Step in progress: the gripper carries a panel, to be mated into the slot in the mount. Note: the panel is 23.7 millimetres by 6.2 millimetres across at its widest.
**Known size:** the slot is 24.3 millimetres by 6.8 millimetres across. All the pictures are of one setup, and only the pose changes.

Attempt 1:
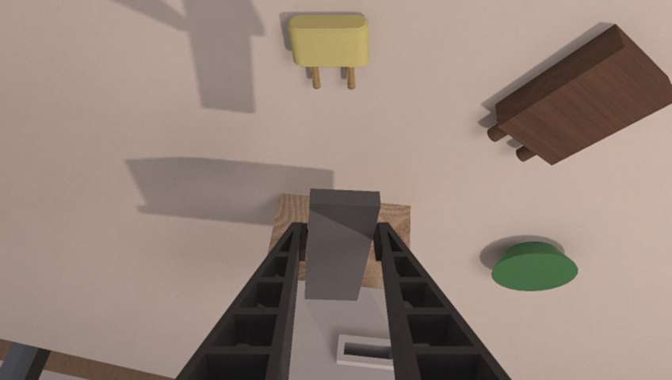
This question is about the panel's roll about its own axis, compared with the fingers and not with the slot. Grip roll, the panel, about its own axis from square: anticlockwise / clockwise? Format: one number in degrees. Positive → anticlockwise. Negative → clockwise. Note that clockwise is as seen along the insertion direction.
0.1
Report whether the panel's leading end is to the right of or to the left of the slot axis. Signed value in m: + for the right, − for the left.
-0.021
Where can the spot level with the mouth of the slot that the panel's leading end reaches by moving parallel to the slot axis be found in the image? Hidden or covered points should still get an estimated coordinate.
(330, 326)

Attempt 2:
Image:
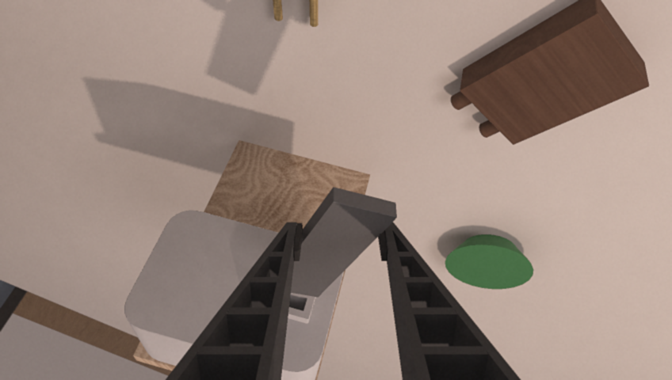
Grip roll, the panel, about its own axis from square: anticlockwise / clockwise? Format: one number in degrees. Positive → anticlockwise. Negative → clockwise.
0.0
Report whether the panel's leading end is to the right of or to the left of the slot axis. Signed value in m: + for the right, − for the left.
0.005
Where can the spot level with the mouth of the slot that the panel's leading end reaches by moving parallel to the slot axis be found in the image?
(292, 301)

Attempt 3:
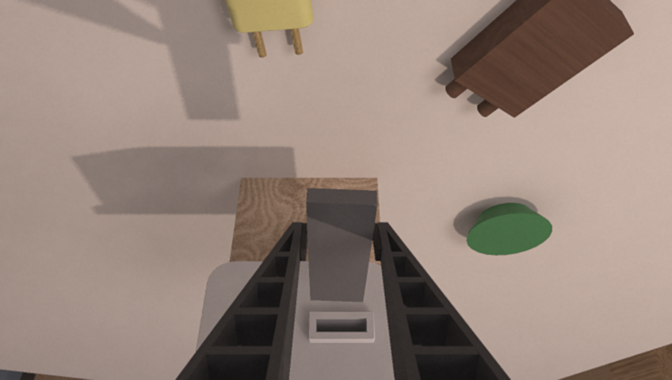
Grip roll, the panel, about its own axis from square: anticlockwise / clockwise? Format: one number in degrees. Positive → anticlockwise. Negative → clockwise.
-1.7
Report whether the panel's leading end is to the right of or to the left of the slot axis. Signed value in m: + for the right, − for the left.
-0.002
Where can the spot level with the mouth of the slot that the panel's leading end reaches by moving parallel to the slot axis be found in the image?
(336, 313)
